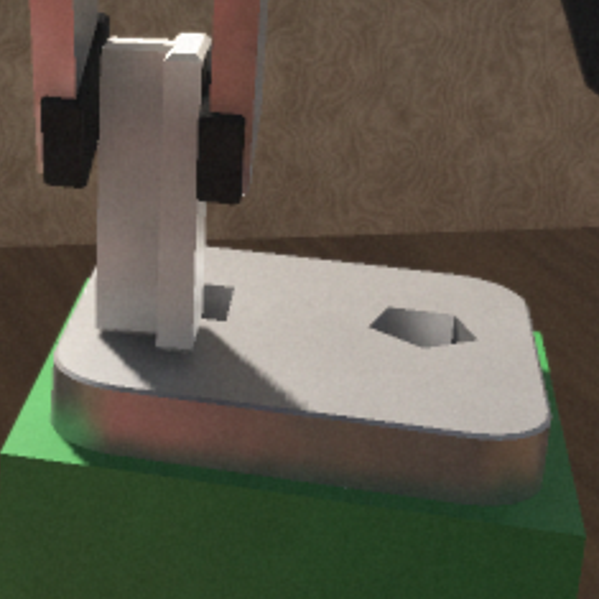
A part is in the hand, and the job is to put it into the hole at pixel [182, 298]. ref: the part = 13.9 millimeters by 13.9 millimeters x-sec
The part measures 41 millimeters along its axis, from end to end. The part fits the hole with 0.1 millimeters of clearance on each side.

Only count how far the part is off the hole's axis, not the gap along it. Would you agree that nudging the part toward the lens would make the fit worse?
Yes
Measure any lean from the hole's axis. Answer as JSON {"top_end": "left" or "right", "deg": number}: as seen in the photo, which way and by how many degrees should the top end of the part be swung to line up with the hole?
{"top_end": "right", "deg": 2.3}
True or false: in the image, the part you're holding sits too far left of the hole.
True
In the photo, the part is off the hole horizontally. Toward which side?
The left side
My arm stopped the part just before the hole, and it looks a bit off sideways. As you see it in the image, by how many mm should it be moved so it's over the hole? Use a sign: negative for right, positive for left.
-5 mm
